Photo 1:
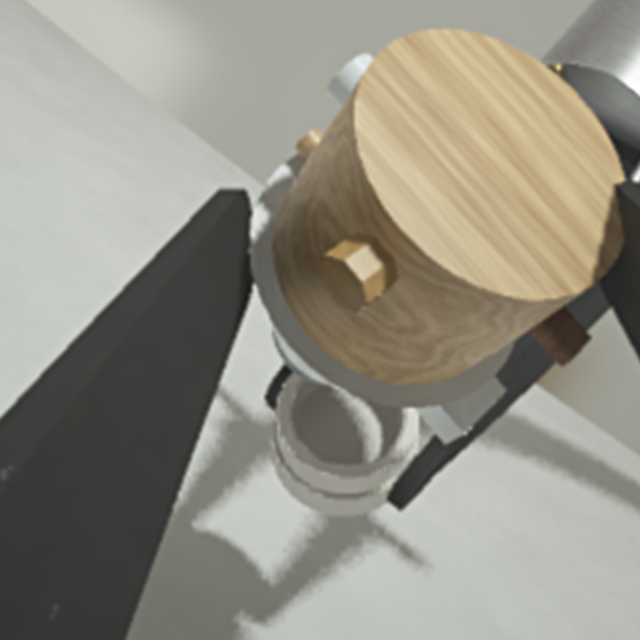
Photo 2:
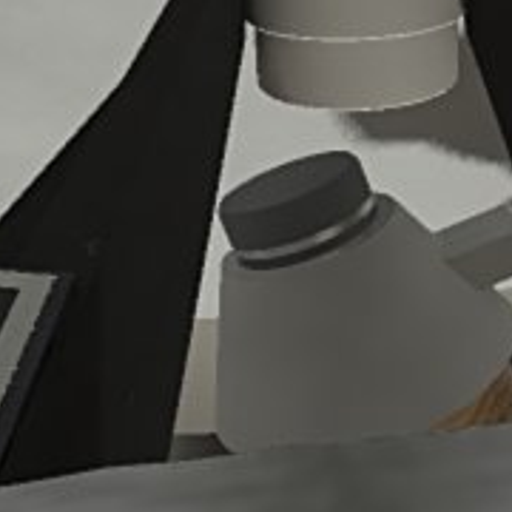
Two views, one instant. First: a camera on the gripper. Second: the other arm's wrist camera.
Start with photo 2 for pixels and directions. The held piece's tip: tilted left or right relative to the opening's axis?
left
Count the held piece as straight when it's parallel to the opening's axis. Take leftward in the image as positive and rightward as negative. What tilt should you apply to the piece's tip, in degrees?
-18.8°
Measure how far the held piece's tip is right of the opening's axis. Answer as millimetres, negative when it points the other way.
-12.0
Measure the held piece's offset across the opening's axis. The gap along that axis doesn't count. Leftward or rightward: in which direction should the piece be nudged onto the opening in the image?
Rightward
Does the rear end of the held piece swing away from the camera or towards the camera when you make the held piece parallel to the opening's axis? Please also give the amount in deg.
away, 7.2°
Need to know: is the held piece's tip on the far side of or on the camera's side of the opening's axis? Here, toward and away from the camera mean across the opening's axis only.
camera's side
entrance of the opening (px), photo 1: (348, 412)
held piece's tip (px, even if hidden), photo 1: (323, 334)
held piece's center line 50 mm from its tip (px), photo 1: (428, 228)
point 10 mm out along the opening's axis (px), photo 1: (350, 392)
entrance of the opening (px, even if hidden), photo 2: (357, 78)
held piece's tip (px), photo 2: (285, 180)
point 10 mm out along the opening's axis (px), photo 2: (359, 137)
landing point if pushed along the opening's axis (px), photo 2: (281, 90)
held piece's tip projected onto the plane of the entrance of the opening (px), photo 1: (321, 367)
